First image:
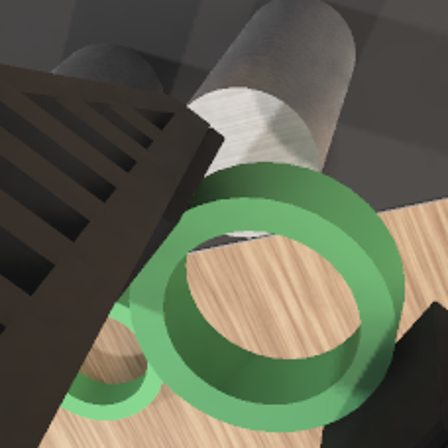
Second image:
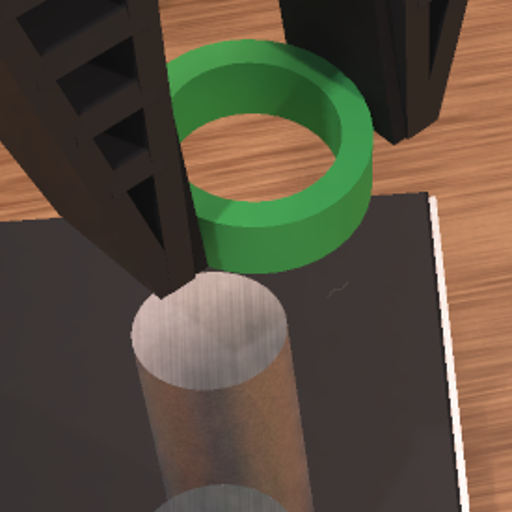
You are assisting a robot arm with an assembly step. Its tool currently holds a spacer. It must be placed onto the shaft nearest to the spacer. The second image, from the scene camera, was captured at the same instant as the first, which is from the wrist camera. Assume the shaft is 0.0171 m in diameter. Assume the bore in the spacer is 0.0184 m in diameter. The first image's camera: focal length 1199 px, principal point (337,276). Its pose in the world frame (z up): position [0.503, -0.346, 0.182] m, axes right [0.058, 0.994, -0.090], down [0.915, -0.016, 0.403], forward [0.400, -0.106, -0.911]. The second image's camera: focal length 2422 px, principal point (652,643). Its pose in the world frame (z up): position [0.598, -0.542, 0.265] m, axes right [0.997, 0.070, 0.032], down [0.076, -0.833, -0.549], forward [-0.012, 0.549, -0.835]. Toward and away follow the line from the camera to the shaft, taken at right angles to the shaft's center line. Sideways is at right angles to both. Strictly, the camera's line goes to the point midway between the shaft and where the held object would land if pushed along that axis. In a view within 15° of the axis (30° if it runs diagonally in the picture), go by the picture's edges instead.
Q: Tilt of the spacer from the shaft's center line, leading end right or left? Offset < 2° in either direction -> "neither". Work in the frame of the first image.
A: neither
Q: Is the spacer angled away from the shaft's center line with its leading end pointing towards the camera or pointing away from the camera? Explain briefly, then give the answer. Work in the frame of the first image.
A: Leading end at (278,278)
10 mm back along its center line: (256,333)
If it were straight, that would be at (263,324)
The difference has a component of 11.1 px away from the camera
At about 9.93 px/mm, that's 11.1 / 9.93 = 1.1 mm
Its tail end leans asin(1.1 / 10) = 6° that way, so its leading end points towards the camera
So: towards
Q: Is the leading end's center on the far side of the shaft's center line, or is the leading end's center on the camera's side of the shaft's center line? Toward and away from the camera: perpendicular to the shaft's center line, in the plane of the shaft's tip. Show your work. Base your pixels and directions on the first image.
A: The first image: leading end at (278,278), shaft at (241,164)
The second image: leading end at (254,180), shaft at (209,330)
Let g be the gap along the axis, d the offset away from the first image's camera, and s the offset to the right in the first image
s ≈ 8.0 mm
In the first image it looks 8.2 mm out along the axis: 0.36 g + 0.93 d - 0.08 s = 8.2
In the second image it looks 14.7 mm out along the axis: 0.66 g - 0.52 d + 0.55 s = 14.7
Solving: g = 17.7 mm, d = 2.7 mm
So: far side
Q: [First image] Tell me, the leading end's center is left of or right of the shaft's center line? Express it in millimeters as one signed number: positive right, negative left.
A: 8.0
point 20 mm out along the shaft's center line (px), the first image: (206,232)
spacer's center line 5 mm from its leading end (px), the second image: (252,150)
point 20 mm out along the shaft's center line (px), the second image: (186,203)
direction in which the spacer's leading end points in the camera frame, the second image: [-0.12, 0.48, 0.87]
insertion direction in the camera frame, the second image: [-0.03, 0.55, 0.84]
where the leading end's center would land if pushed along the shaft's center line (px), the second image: (270,293)
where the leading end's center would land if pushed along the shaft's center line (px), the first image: (299,213)
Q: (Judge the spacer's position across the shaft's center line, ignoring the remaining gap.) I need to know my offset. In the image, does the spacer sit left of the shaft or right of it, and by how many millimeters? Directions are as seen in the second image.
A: Right of it, 7.3 mm
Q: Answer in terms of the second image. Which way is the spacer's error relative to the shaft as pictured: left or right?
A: Right
